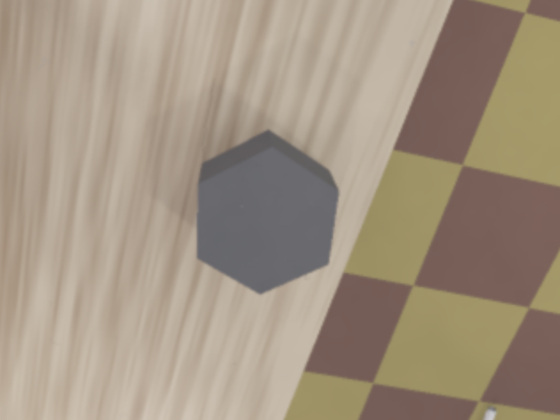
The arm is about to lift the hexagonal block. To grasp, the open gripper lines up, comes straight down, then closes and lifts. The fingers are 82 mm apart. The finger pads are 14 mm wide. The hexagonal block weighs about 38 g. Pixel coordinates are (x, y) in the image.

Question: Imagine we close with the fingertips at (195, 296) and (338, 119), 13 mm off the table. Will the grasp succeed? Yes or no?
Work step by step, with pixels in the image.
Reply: Way in: clear.
The fingers overlap it by 10 mm from their tips.
Width at the pads: 46 mm
Once gripped, the pads press on it head-on.
Weight: about 38 g
Center of mass: (264, 213), 1 mm horizontally from the middle of where it's gripped
The pads can hold that.
Answer: Yes
